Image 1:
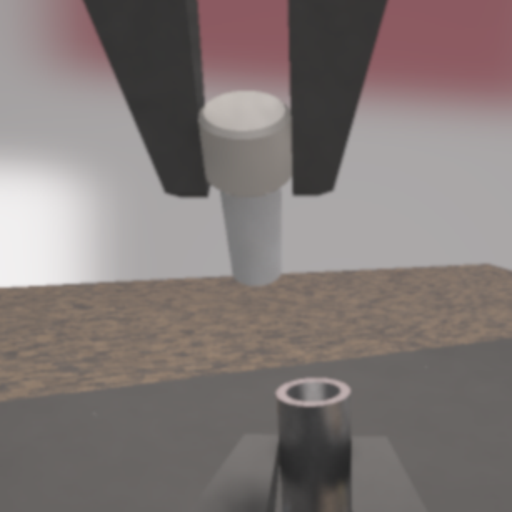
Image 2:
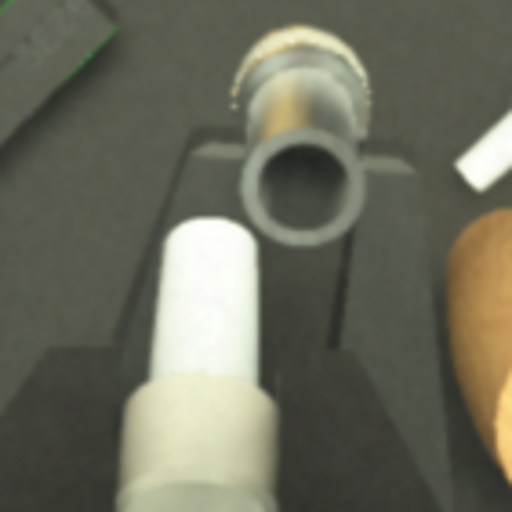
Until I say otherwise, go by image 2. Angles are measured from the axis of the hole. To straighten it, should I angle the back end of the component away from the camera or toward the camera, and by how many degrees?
Toward the camera, 28 degrees
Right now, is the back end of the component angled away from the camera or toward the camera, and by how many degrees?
Away from the camera, 28 degrees
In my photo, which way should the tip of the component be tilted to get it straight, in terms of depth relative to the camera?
Away from the camera
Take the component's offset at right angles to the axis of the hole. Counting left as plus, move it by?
-11 mm
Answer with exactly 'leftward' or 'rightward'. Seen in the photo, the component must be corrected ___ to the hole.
rightward
